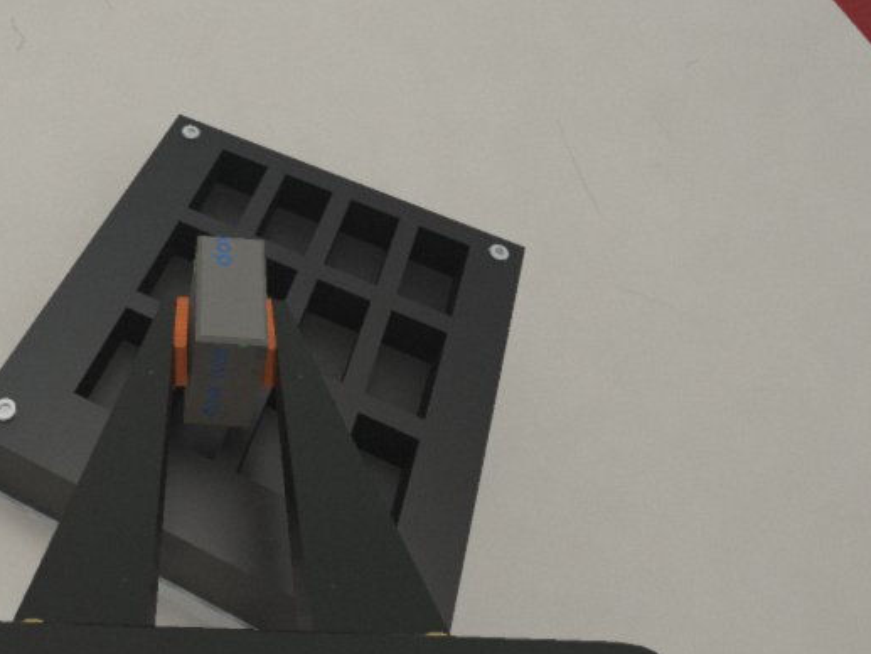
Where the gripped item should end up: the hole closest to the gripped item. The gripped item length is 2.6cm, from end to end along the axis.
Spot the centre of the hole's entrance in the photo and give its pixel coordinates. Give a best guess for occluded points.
(206, 397)

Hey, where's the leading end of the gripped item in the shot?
(216, 373)

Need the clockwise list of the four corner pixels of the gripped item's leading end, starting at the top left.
(190, 325), (242, 329), (244, 425), (187, 421)

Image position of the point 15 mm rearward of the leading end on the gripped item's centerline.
(224, 325)

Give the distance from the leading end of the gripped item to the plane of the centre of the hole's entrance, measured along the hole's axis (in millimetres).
10

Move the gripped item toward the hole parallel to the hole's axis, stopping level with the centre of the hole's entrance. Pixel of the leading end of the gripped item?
(210, 400)

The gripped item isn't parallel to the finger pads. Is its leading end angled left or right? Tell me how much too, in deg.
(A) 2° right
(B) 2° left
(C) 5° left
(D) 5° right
C

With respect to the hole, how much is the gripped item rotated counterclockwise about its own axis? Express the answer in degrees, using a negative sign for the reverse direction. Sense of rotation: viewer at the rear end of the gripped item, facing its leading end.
23

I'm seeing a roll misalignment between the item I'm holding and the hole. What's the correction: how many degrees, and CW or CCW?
23° CW
